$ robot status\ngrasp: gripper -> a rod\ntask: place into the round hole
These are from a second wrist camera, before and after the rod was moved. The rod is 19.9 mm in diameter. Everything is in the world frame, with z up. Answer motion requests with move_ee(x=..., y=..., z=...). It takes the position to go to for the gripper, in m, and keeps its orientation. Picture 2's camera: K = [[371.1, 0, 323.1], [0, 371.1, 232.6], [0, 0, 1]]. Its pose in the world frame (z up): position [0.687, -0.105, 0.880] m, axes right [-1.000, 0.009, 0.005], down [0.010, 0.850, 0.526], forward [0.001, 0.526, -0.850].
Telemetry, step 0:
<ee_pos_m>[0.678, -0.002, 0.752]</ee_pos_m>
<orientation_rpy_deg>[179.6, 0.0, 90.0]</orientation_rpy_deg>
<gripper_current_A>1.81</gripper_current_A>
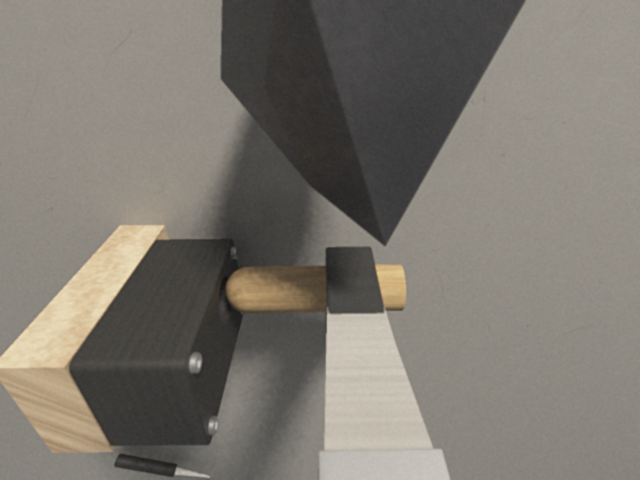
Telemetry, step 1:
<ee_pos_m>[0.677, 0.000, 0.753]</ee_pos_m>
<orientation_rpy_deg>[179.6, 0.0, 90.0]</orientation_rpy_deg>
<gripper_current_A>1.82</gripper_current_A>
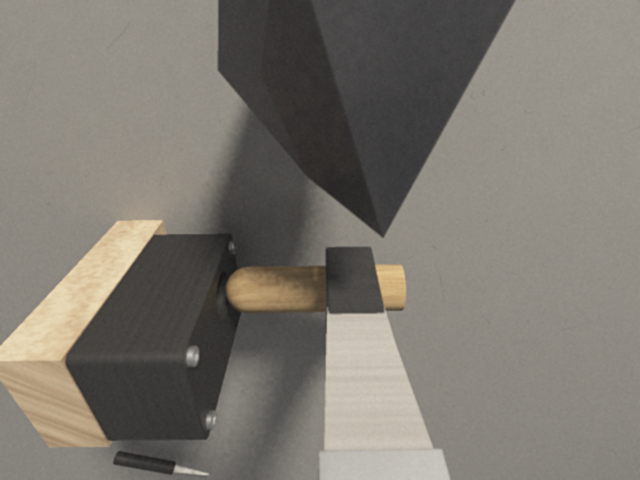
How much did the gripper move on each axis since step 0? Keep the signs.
[-0.001, 0.002, 0.001]

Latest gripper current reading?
1.82 A

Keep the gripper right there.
move_ee(x=0.677, y=0.000, z=0.753)
